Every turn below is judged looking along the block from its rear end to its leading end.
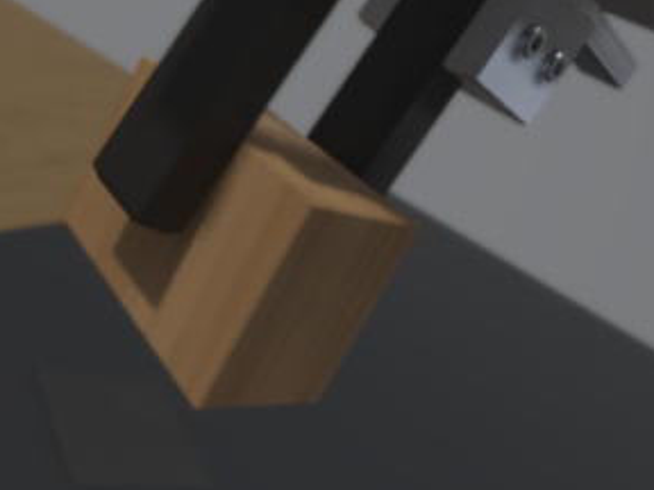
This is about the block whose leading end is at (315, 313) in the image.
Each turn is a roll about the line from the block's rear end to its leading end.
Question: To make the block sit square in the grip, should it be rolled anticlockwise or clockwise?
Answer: anticlockwise

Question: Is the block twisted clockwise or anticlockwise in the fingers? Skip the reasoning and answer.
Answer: clockwise
